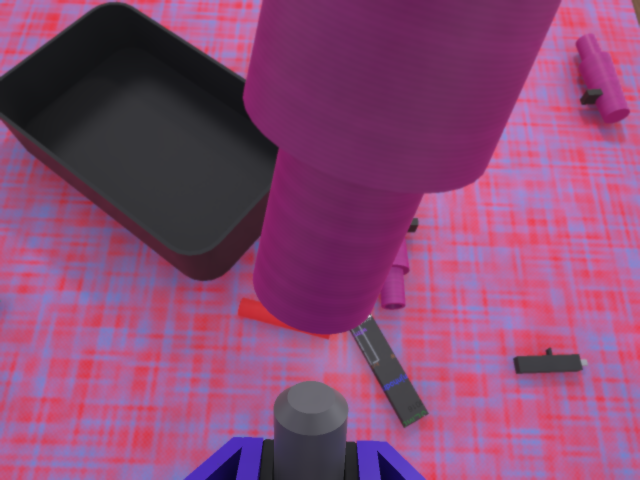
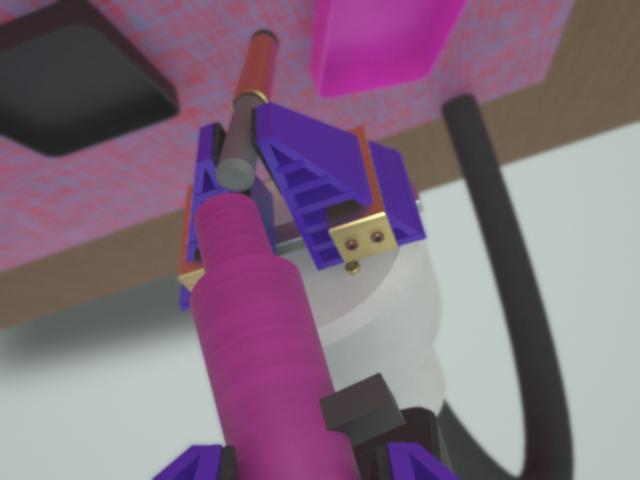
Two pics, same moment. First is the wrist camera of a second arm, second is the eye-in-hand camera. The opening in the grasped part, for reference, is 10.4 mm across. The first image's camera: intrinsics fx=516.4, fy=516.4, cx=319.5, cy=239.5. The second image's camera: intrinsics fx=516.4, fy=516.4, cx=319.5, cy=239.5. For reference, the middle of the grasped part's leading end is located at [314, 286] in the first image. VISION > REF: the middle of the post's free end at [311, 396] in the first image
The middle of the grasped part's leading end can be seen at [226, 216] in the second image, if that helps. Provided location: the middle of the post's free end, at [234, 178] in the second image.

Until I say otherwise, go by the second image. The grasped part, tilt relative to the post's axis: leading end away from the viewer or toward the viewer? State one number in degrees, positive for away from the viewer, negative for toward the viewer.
-6

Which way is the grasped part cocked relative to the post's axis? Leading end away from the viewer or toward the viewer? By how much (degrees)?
toward, 6°

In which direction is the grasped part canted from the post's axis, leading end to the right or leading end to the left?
left
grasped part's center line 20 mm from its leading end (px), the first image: [360, 142]
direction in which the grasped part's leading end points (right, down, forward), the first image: [-0.23, 0.74, 0.64]
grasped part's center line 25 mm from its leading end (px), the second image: [249, 301]
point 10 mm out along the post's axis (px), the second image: [229, 199]
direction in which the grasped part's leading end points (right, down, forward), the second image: [-0.30, -0.71, 0.64]
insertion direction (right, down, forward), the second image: [-0.02, -0.60, 0.80]
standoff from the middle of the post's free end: 1.69 cm
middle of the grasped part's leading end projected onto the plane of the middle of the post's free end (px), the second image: [234, 179]
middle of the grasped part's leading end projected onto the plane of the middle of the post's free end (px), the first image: [310, 397]

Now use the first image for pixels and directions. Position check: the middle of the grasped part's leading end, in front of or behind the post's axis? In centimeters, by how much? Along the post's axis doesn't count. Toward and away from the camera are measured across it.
in front, 0.02 cm

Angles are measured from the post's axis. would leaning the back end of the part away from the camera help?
yes

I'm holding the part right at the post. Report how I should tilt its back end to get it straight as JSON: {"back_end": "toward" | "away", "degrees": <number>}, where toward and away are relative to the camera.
{"back_end": "away", "degrees": 16}
